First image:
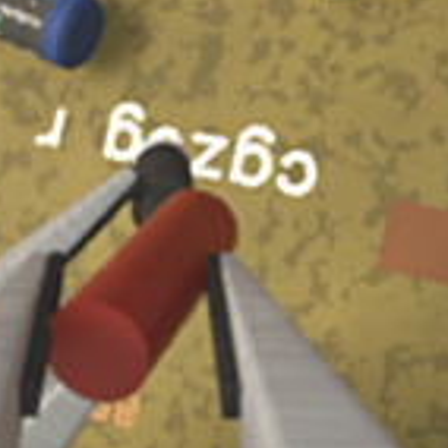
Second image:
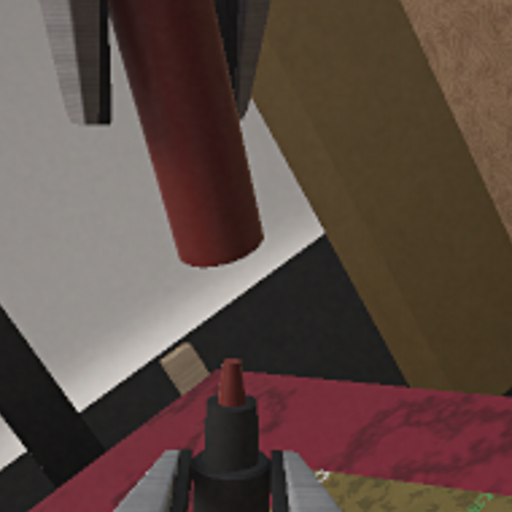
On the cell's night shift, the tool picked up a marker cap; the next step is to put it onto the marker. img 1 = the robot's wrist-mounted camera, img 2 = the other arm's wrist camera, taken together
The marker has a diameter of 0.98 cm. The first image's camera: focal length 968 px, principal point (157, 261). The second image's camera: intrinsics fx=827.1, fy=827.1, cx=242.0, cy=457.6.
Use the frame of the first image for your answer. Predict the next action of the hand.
Swing the marker cap's back end 19° right, pivoting on its leading end. Shift the marker cap 6 mm left and 8 mm away from the camera. Then slide it straight on.
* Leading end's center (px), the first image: (197, 229)
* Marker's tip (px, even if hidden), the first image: (165, 241)
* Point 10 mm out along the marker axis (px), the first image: (166, 260)
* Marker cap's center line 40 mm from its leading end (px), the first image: (115, 329)
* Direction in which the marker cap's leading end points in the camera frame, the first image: [0.32, -0.37, 0.87]
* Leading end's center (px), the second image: (221, 246)
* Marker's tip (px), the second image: (232, 361)
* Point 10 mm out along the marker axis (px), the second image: (232, 302)
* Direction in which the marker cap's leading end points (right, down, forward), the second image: [0.21, 0.76, 0.62]
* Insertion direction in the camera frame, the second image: [-0.01, 0.90, 0.43]
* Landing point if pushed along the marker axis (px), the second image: (221, 343)
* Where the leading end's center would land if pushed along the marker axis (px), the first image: (193, 198)
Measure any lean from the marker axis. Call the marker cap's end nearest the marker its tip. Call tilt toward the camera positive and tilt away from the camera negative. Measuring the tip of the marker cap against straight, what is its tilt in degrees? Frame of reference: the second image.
-14°
